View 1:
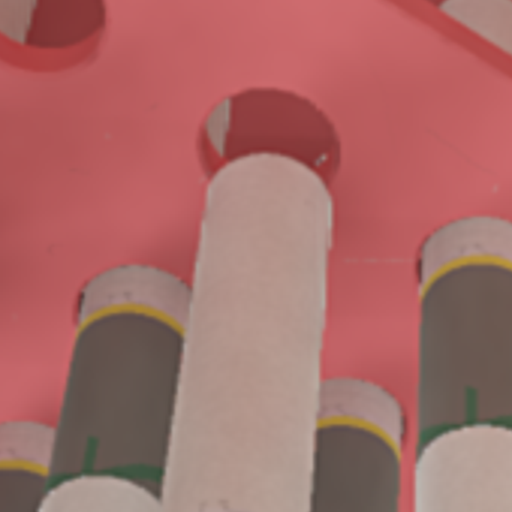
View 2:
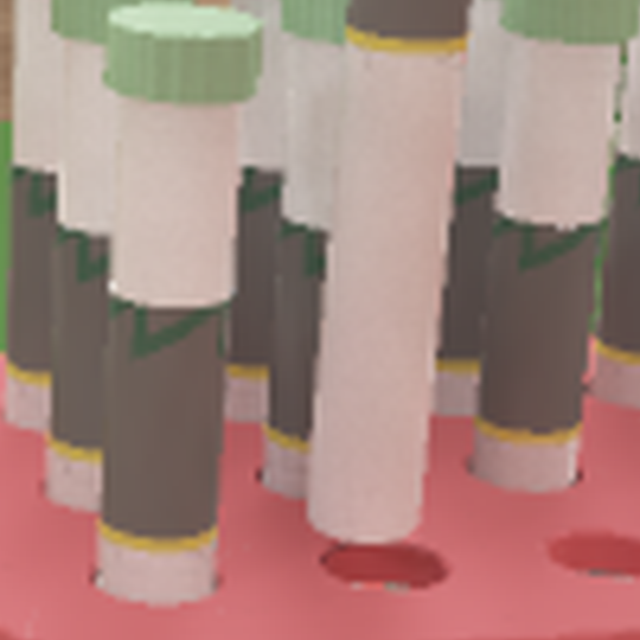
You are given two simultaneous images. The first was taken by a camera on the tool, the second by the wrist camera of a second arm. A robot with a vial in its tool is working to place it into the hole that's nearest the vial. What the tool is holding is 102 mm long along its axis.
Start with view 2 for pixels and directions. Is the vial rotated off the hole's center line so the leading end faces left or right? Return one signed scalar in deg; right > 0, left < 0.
-1
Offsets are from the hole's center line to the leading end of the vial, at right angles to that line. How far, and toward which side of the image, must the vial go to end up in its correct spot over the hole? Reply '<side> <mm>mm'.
right 2.9mm
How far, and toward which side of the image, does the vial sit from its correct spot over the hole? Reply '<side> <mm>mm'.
left 2.9mm
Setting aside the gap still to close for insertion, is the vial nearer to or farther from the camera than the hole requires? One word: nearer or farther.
farther
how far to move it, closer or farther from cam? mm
closer, 1.9 mm
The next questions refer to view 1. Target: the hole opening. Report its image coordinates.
[268, 149]
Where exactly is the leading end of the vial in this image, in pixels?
[269, 202]
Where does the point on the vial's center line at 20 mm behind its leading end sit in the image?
[254, 332]
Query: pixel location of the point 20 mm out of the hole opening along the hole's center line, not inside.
[253, 278]
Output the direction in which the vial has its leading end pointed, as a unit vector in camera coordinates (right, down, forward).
[-0.01, -0.70, 0.71]
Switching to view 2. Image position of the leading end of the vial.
[361, 523]
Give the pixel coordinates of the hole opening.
[386, 564]
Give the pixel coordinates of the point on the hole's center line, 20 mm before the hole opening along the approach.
[402, 380]
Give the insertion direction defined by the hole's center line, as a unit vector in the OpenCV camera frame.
[-0.05, 0.93, 0.37]
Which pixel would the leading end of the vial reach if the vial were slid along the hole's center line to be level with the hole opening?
[358, 554]
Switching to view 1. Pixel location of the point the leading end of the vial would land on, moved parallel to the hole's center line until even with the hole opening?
[271, 181]
